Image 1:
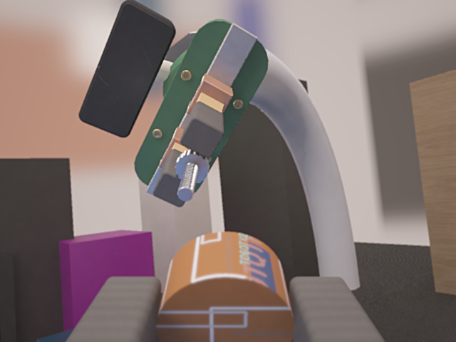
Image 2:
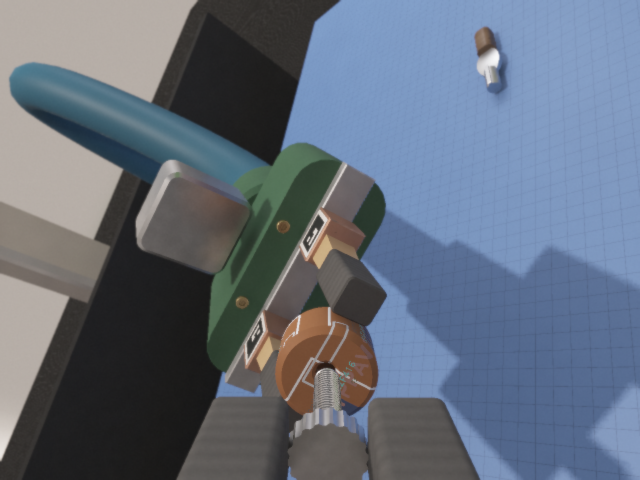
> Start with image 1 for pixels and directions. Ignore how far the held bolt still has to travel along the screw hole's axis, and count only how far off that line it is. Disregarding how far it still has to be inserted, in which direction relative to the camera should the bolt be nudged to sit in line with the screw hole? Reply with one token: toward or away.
away
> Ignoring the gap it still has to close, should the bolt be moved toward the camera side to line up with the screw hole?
No
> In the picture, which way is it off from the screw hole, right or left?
left
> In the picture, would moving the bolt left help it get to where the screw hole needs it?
No
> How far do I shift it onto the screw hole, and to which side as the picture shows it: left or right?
12.1 mm to the right
